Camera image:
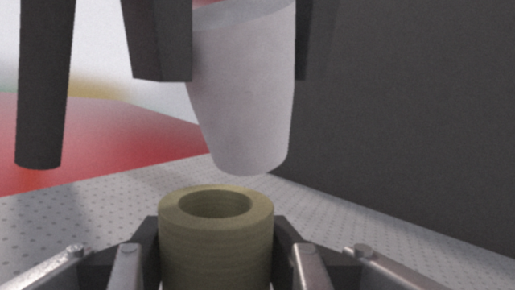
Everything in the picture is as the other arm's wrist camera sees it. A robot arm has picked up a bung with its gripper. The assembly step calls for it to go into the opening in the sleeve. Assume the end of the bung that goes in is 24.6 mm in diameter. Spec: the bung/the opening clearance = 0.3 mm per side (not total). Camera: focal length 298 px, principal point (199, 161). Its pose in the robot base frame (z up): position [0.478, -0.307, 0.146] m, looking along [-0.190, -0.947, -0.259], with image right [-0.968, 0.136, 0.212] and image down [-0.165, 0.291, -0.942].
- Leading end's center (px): (249, 152)
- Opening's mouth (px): (215, 202)
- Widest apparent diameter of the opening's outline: 76 px
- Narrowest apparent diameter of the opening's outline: 29 px
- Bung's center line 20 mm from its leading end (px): (239, 84)
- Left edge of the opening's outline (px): (178, 201)
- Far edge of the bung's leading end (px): (245, 133)
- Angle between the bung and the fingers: 23°
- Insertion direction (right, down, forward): [0.02, 0.97, 0.25]
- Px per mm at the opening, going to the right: 3.0
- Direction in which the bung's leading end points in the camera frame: [0.21, 0.79, 0.58]
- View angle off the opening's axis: 68°
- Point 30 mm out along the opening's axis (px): (214, 111)
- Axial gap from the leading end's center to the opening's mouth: 20 mm
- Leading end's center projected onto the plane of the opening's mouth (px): (247, 219)
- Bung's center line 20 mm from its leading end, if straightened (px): (251, 76)

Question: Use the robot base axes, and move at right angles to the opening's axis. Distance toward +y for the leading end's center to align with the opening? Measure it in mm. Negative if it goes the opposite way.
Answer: -14

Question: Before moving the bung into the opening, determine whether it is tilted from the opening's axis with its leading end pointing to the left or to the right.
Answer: Right

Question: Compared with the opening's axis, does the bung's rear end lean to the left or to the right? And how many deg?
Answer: 9° left

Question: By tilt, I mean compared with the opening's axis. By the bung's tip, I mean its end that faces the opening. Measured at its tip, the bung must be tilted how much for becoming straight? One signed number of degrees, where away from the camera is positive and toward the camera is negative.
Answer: -23°

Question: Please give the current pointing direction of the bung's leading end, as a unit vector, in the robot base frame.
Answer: [-0.44, -0.29, -0.85]

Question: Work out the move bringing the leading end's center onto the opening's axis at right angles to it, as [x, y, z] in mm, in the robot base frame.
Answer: [6.5, -14.4, -2.2]

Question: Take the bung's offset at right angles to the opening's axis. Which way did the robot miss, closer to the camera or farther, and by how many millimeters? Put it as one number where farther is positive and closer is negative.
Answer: -12 mm

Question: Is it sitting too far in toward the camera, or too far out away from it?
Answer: Too far in toward the camera

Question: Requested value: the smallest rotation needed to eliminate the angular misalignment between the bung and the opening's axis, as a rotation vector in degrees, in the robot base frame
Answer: [19, -14, -5]
